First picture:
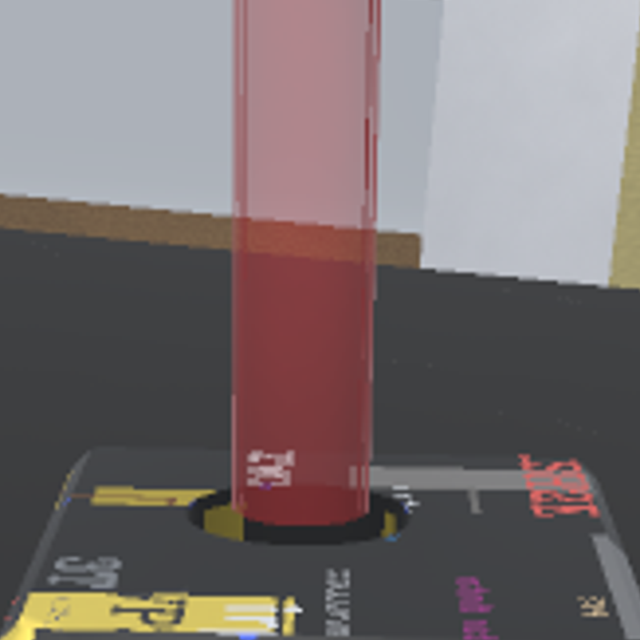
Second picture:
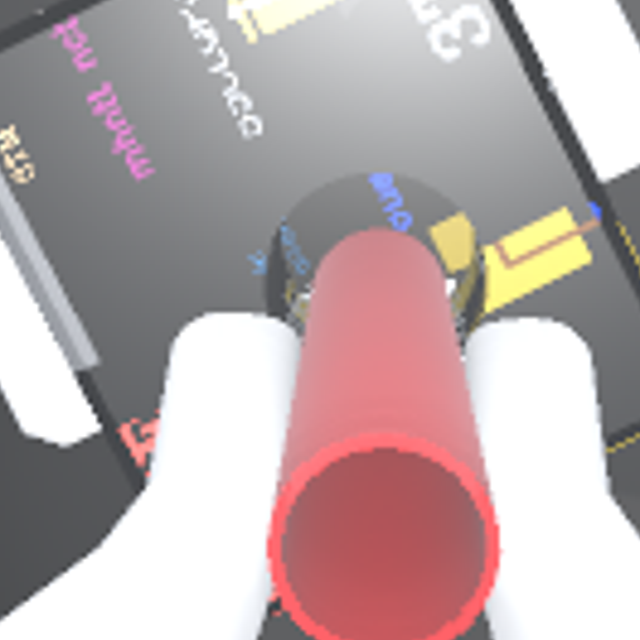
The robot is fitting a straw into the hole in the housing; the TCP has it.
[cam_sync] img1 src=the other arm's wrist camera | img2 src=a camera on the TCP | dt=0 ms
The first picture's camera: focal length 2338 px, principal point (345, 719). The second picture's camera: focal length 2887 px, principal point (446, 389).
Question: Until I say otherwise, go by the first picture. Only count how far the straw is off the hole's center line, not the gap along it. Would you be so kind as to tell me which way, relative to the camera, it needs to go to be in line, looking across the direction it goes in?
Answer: Toward the camera
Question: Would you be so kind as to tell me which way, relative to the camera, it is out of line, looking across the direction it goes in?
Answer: Away from the camera
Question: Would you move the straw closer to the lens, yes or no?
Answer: Yes
